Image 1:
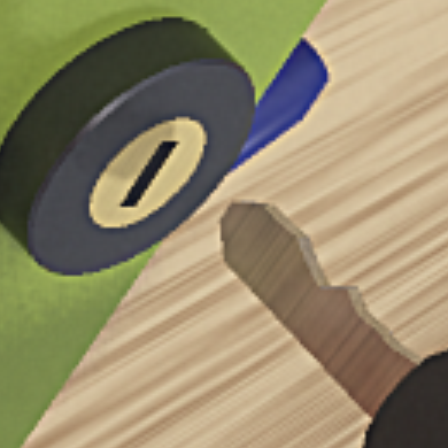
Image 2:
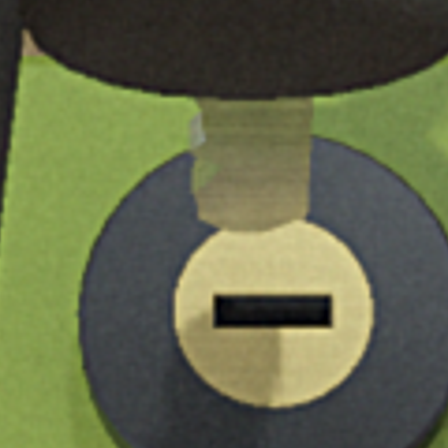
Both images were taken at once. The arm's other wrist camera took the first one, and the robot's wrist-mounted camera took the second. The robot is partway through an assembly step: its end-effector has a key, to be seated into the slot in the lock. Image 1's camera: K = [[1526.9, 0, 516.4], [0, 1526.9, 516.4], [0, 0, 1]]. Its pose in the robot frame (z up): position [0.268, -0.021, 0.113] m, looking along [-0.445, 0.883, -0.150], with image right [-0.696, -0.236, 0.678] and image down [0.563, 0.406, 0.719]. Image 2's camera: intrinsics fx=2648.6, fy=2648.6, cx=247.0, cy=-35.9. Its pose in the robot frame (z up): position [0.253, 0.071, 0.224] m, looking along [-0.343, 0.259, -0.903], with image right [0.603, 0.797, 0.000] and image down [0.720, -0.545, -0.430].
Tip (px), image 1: [232, 210]
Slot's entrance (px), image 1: [148, 174]
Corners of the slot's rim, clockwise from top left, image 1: [161, 140], [178, 140], [135, 206], [117, 207]
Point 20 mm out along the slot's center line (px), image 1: [279, 314]
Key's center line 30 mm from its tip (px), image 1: [431, 421]
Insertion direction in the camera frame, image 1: [-0.68, -0.72, 0.15]
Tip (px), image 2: [247, 217]
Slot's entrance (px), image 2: [273, 310]
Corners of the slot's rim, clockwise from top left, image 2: [213, 292], [333, 292], [333, 328], [212, 328]
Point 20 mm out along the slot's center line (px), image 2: [275, 214]
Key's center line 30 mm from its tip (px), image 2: [247, 45]
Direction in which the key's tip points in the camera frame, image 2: [0.00, 0.43, 0.90]
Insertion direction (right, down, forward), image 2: [0.00, 0.43, 0.90]
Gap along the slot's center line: 7.4 mm
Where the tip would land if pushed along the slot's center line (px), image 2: [247, 252]
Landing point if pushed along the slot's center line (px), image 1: [184, 159]

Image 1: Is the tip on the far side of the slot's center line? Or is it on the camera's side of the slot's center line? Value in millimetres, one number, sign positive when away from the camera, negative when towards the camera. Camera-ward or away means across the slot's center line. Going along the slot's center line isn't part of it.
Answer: 3.1

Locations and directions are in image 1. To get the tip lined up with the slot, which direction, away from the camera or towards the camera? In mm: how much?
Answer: Towards, 3.1 mm

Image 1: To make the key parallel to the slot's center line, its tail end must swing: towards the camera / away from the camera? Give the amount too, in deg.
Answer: 0°

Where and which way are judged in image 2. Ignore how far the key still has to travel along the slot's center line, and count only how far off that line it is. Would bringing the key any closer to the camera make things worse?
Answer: No

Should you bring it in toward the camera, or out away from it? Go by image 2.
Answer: In toward the camera

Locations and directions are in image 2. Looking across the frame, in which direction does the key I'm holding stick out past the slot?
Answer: To the left.
